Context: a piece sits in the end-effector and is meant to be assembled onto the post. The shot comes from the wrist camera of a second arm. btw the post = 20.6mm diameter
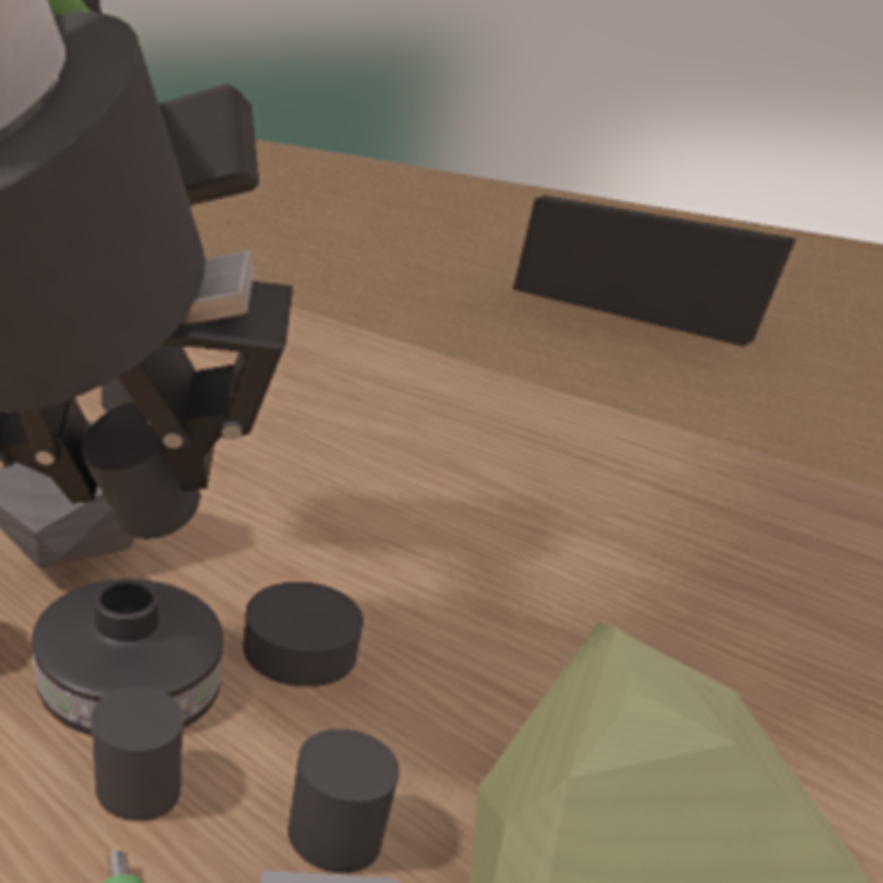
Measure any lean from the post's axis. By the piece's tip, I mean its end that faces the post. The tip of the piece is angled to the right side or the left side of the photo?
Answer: It is angled to the right side.
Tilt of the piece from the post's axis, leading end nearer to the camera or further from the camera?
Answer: further
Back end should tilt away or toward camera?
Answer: away
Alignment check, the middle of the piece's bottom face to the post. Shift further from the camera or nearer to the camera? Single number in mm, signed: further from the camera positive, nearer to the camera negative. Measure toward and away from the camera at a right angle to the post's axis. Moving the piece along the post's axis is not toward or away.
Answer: 1.9
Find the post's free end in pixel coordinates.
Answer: [126, 598]
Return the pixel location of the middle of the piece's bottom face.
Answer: [159, 505]
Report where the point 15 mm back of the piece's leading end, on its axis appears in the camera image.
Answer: [142, 471]
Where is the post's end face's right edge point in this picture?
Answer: [157, 598]
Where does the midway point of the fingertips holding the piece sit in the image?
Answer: [142, 472]
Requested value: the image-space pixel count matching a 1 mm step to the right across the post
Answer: 3.1
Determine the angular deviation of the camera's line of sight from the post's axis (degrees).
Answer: 54
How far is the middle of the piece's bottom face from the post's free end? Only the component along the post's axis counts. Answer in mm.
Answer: 35.1 mm
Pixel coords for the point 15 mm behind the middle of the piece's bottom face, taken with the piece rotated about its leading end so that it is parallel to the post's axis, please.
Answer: [159, 459]
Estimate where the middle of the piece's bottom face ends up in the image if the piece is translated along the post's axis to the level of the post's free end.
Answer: [158, 601]
